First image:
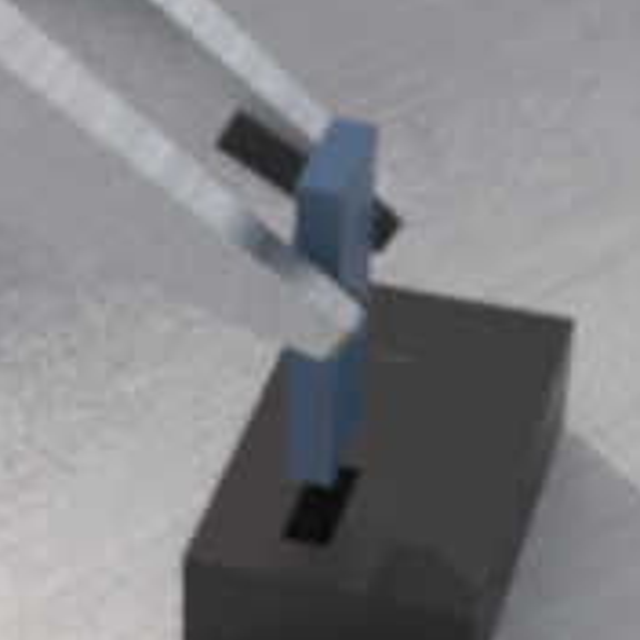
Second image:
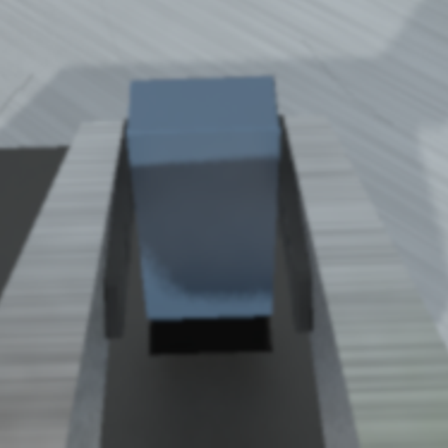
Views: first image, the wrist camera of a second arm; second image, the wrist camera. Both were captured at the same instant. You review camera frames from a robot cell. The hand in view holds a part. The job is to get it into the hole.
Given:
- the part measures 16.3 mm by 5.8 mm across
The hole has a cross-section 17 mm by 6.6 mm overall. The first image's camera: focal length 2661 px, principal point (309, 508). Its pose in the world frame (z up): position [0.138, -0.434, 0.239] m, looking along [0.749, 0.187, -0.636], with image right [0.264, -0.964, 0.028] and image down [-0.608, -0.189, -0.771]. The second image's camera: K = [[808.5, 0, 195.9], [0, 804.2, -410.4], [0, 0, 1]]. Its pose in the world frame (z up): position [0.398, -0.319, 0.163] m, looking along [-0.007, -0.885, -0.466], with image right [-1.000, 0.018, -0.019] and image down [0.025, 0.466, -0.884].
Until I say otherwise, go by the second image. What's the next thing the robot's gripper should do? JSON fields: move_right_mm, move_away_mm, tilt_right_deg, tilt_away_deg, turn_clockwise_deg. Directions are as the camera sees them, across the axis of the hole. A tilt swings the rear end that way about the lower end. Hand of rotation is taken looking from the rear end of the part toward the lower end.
{"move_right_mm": 0.0, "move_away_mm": -0.1, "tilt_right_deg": 0, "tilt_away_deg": 0, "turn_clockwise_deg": 0}
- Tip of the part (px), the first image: (324, 444)
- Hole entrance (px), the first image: (321, 503)
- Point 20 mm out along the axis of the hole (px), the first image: (326, 378)
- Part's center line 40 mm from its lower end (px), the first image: (336, 175)
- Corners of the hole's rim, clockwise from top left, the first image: (314, 459), (362, 468), (329, 548), (279, 538)
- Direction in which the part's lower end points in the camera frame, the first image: [-0.03, 0.77, 0.63]
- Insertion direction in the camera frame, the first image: [-0.03, 0.77, 0.64]
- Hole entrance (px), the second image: (209, 323)
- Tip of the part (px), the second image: (209, 289)
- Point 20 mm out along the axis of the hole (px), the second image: (208, 252)
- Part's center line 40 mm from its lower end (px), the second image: (203, 117)
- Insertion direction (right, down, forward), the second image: [0.02, 0.88, 0.47]
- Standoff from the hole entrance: 9.6 mm
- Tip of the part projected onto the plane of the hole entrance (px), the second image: (209, 322)
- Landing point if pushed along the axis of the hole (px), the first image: (322, 503)
